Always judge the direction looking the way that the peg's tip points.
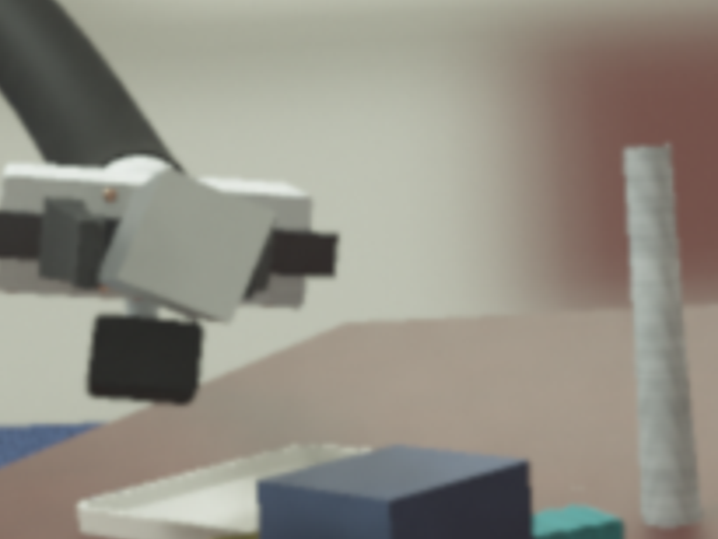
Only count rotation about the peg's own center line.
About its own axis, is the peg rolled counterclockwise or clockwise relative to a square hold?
Counterclockwise
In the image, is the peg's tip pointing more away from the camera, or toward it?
Toward
